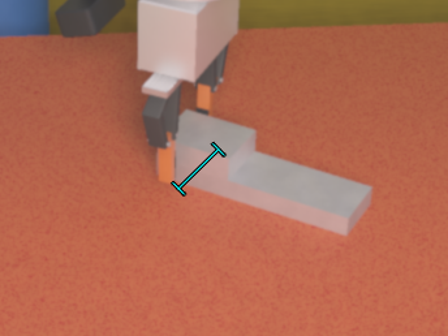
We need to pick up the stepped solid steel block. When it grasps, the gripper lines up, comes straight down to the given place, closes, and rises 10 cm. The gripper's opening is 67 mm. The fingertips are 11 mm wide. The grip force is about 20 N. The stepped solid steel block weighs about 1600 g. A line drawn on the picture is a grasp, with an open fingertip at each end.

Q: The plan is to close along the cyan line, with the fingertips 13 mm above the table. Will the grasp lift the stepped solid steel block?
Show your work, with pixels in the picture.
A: Open fingertips: (178, 188) and (218, 149)
Way in: a finger hits the stepped solid steel block at (214, 123).
Answer: No
